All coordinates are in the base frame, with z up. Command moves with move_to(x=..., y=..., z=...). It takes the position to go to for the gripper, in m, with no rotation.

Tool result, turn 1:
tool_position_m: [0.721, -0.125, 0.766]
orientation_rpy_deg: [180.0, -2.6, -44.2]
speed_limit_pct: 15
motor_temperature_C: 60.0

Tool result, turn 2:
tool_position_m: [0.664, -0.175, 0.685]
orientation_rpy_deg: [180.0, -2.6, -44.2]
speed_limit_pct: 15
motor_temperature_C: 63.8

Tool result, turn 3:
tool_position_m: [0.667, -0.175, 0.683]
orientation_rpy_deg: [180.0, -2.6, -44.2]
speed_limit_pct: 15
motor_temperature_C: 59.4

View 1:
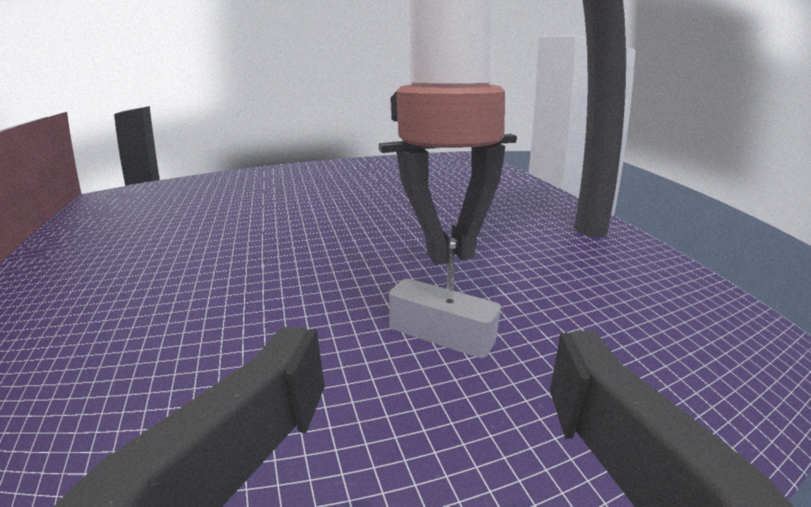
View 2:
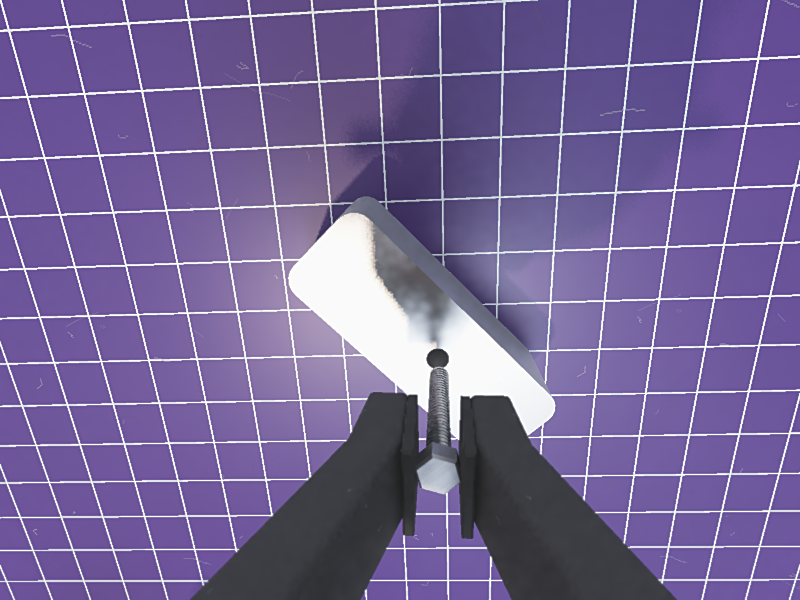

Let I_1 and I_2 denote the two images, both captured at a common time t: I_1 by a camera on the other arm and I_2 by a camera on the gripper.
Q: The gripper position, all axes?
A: [0.667, -0.175, 0.683]

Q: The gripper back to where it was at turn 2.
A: move_to(x=0.664, y=-0.175, z=0.685)

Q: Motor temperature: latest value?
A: 59.4 C

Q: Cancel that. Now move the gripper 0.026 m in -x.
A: move_to(x=0.641, y=-0.175, z=0.683)
